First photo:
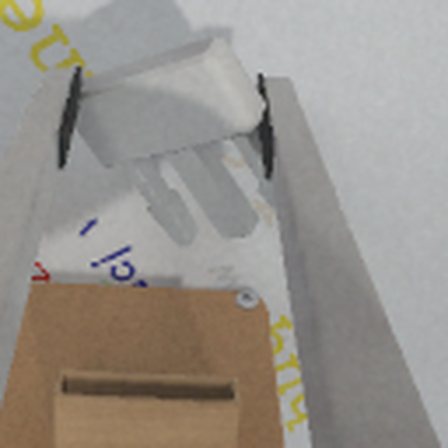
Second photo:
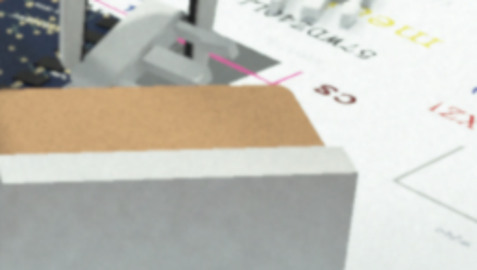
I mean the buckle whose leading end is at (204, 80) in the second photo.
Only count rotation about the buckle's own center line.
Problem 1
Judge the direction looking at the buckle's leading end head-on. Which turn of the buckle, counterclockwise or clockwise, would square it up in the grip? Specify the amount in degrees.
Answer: 29° clockwise

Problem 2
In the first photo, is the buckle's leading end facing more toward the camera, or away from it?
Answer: away

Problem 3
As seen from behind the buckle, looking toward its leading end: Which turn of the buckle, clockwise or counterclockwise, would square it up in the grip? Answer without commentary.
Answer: counterclockwise

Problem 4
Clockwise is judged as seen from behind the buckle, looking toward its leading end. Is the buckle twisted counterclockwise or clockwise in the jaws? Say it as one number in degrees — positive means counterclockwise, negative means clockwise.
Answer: -29
